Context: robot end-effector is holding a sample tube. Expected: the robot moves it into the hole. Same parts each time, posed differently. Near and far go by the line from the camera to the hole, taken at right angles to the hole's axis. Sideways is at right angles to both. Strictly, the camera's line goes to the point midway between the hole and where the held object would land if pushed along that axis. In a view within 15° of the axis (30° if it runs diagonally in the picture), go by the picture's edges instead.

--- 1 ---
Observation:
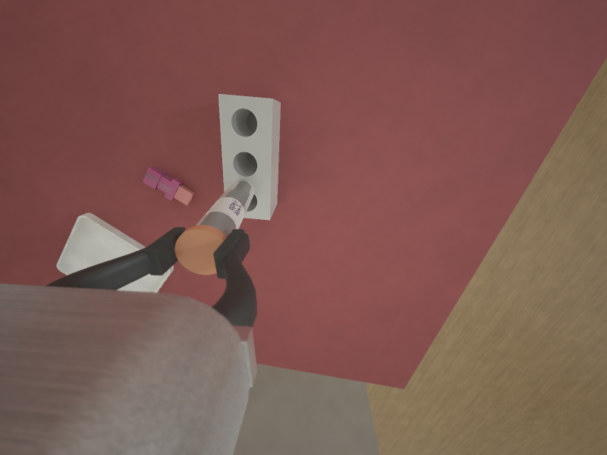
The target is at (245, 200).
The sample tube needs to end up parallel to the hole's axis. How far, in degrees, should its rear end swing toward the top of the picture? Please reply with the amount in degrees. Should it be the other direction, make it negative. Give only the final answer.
0
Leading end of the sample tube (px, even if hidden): (242, 190)
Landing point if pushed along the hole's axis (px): (245, 187)
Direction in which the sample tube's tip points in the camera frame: [-0.05, -0.43, 0.90]

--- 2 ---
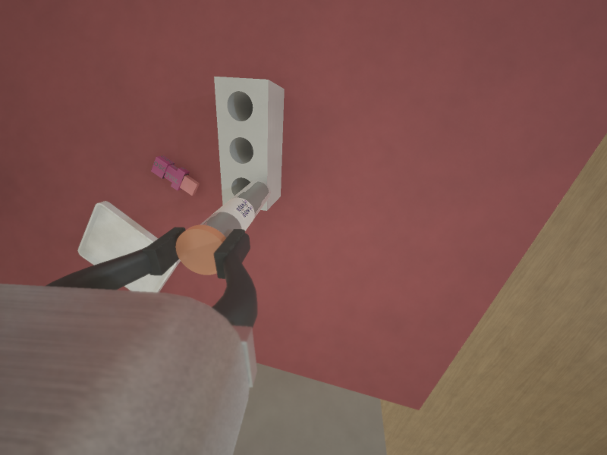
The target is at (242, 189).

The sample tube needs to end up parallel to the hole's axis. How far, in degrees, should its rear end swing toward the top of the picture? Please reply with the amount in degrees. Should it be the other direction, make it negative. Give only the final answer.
1

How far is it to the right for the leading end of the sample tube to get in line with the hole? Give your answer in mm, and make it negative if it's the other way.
-19
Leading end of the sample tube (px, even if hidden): (259, 191)
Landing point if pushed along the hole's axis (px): (260, 190)
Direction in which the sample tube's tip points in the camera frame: [0.08, -0.42, 0.91]

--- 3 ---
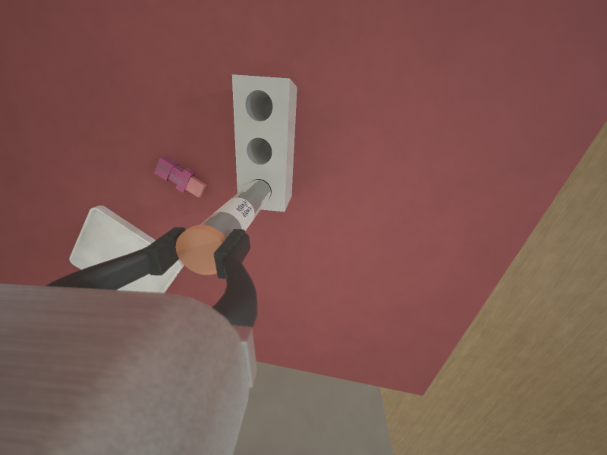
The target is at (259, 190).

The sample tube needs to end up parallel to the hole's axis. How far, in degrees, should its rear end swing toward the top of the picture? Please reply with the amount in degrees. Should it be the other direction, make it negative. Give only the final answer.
0

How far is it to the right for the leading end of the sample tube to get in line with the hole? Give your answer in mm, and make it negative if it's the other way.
0
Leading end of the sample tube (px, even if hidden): (259, 191)
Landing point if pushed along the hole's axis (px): (259, 190)
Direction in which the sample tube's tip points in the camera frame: [0.08, -0.42, 0.91]

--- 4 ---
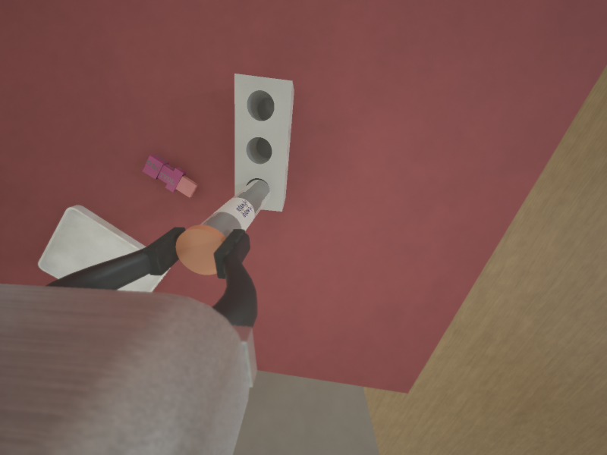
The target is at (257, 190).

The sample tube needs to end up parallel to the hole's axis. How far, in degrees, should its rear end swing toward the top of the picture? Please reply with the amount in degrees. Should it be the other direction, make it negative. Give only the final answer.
2

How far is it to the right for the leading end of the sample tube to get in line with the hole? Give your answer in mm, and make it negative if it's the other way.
-2
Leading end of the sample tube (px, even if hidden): (259, 191)
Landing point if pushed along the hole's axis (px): (259, 190)
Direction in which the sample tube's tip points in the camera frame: [0.08, -0.42, 0.91]

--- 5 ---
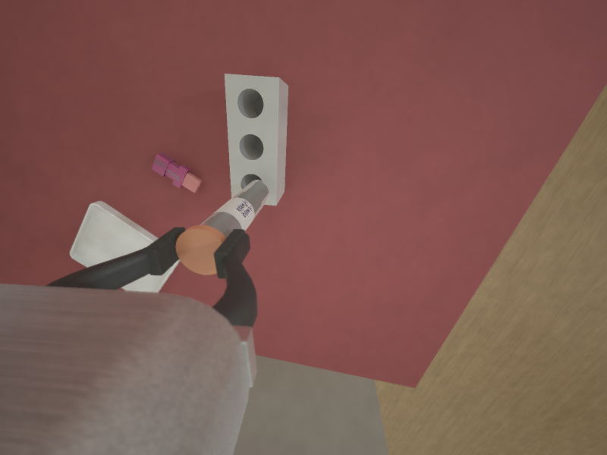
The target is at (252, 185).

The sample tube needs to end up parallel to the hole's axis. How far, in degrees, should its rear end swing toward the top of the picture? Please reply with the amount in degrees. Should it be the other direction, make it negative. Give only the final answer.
0

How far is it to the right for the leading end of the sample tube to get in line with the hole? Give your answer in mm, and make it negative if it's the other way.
-10
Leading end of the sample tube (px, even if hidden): (259, 191)
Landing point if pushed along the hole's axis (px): (262, 188)
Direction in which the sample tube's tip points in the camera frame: [0.08, -0.42, 0.91]

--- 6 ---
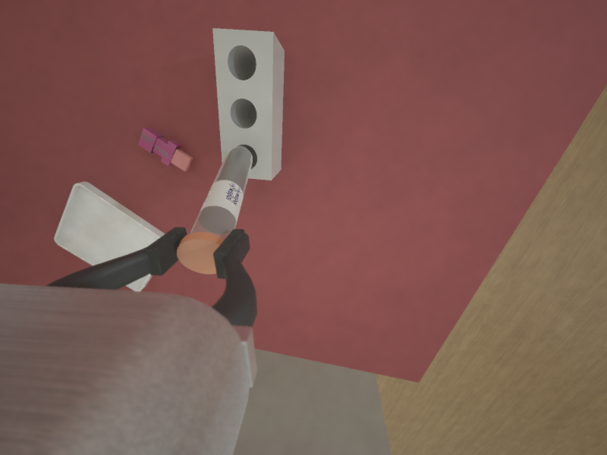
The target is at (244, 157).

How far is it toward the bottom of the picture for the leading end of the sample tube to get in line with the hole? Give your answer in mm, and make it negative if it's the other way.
2
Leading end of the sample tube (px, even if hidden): (240, 157)
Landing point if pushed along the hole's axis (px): (242, 156)
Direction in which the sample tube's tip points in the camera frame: [-0.04, -0.67, 0.74]

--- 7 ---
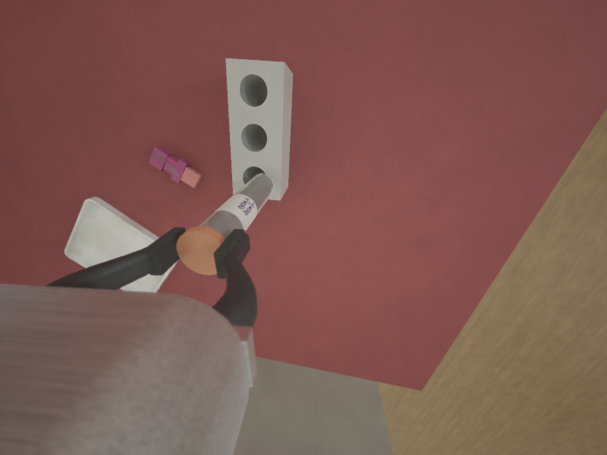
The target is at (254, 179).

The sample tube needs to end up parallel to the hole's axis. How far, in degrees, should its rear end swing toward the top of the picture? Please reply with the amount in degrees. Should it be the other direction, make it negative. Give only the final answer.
3

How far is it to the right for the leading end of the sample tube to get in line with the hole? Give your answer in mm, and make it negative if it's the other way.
-9
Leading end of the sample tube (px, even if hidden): (263, 184)
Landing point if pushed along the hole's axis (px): (264, 184)
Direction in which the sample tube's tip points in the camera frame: [0.12, -0.47, 0.88]
